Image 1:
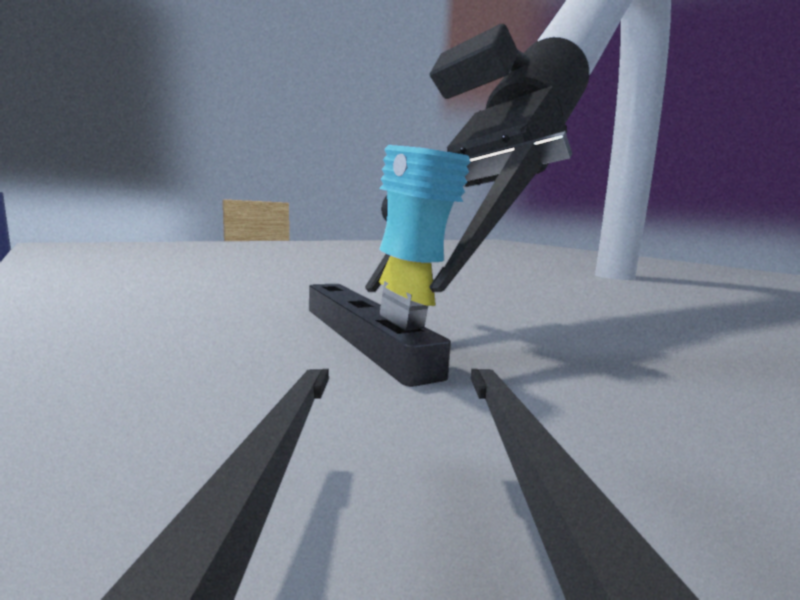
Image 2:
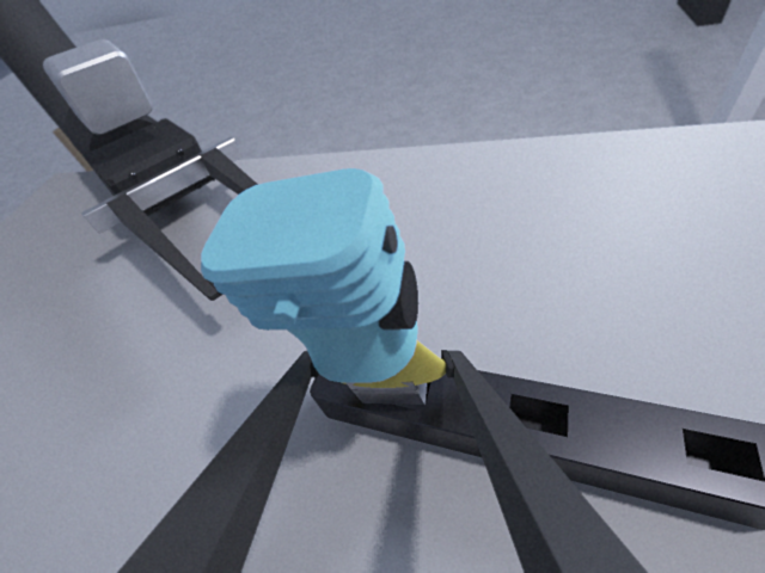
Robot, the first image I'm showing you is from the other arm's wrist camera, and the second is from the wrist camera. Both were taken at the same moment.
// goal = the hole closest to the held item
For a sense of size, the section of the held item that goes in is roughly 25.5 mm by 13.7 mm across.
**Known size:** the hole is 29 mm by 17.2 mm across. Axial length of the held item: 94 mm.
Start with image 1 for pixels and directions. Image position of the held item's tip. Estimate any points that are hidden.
[401, 321]
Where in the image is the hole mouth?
[398, 325]
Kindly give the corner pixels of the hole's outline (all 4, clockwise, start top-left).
[374, 320], [400, 318], [425, 331], [397, 334]
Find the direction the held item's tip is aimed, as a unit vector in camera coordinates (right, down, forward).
[-0.14, 0.95, 0.29]
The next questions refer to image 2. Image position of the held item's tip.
[396, 388]
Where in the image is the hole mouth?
[394, 383]
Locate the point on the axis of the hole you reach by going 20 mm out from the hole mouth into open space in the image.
[386, 360]
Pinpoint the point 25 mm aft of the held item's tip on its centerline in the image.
[377, 359]
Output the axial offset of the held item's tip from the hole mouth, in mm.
1.7
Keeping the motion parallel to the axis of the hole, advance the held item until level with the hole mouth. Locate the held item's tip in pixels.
[396, 390]
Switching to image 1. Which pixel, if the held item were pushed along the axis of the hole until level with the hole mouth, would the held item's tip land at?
[401, 324]
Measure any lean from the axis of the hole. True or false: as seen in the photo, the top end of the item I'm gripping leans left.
False
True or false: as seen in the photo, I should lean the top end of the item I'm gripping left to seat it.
True
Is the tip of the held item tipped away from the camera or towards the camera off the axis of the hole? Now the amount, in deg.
5° away
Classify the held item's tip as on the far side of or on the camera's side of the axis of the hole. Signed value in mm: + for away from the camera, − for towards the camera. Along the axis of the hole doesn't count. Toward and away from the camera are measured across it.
+2.8
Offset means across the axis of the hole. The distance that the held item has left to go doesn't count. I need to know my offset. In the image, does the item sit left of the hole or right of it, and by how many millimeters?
Right of it, 1.4 mm
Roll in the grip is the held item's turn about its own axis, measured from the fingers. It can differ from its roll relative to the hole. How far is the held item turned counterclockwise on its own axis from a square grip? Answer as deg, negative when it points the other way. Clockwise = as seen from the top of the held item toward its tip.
-9
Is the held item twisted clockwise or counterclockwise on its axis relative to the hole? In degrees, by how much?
9° counterclockwise
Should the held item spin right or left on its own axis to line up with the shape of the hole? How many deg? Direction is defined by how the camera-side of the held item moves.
9° left
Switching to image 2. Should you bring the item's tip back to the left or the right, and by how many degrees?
The left, 7°
